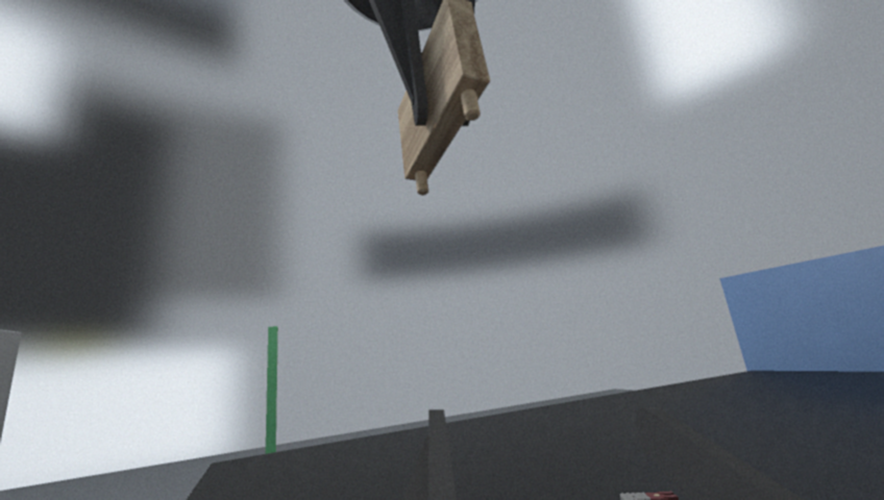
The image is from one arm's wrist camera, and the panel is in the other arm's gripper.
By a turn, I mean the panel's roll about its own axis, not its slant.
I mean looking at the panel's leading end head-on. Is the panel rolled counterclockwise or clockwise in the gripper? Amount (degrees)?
13.8° clockwise
